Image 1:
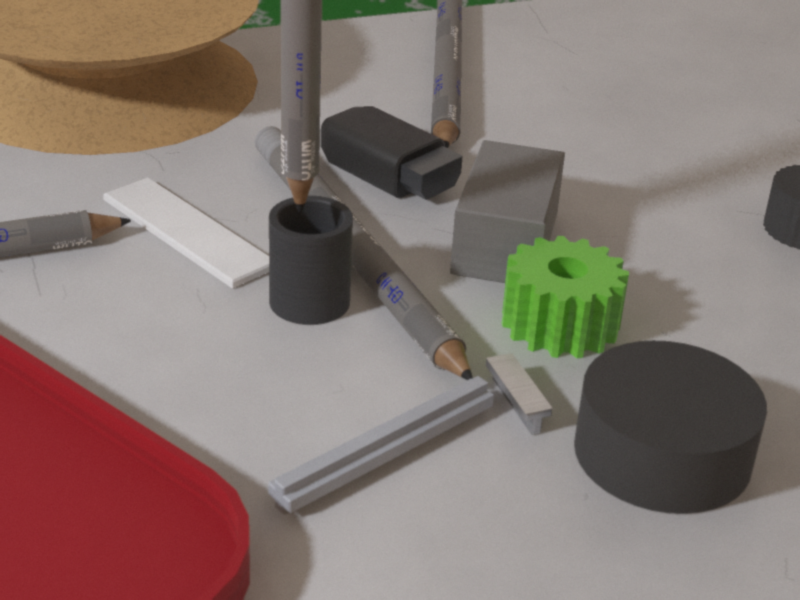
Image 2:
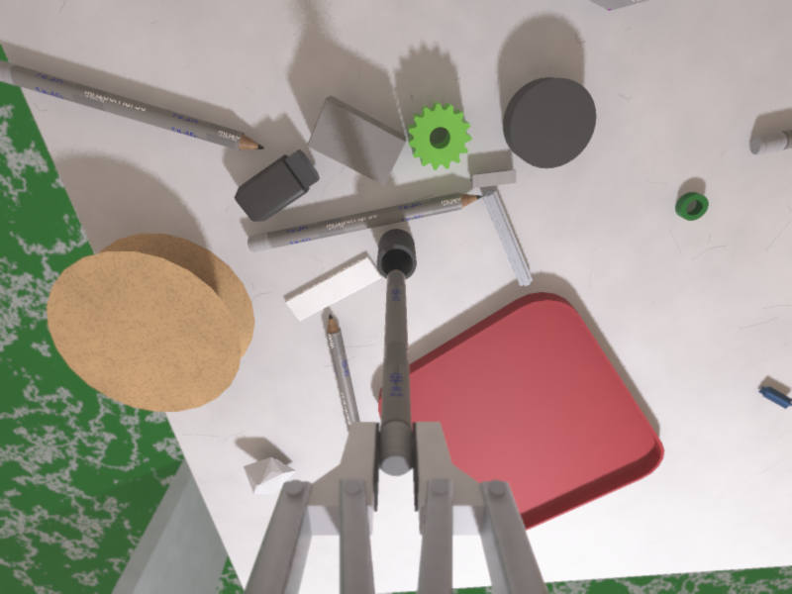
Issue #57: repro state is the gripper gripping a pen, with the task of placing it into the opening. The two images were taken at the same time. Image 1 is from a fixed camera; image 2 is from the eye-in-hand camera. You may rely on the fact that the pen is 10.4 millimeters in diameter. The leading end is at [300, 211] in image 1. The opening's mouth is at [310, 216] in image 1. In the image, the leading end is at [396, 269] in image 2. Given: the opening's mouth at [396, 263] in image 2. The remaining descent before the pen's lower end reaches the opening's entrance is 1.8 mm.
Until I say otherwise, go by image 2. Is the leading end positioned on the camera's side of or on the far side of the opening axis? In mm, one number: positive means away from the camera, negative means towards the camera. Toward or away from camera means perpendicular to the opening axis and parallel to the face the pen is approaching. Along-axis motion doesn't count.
3.0
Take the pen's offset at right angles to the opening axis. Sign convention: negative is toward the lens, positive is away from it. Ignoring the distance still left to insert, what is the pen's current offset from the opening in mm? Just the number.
3.0
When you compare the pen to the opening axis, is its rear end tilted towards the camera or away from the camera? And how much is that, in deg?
0°
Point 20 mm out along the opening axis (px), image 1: [311, 152]
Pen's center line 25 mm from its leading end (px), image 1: [300, 130]
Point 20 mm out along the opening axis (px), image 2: [396, 277]
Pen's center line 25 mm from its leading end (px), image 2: [396, 288]
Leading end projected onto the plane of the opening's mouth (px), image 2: [396, 268]
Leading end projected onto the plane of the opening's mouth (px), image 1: [300, 216]
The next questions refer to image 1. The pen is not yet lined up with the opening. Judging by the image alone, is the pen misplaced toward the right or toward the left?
Toward the left
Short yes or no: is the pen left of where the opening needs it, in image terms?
Yes
